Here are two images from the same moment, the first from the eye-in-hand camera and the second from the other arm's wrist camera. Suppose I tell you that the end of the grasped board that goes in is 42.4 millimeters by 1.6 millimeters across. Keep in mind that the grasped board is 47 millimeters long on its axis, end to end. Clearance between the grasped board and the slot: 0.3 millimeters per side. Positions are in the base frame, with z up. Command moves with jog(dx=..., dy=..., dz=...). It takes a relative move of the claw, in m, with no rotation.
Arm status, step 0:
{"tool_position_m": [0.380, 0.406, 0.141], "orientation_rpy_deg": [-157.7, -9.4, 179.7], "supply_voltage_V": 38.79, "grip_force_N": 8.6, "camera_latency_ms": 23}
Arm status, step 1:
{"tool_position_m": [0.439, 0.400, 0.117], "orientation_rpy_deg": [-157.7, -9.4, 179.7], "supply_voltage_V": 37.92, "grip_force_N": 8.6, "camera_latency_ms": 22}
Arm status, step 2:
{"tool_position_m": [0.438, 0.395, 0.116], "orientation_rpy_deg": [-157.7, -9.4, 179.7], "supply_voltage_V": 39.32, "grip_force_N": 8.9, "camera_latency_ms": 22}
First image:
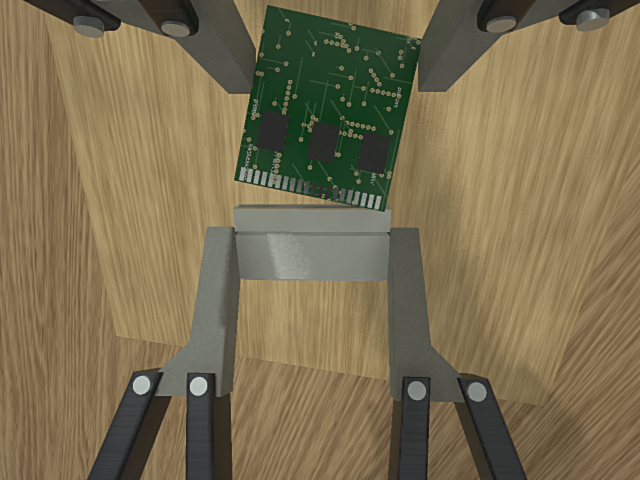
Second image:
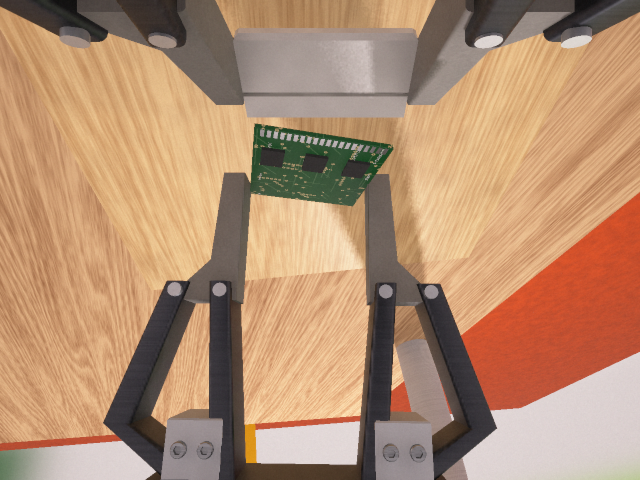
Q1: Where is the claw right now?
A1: [0.438, 0.395, 0.116]

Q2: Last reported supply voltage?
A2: 39.32 V

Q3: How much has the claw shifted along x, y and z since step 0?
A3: [0.058, -0.011, -0.025]
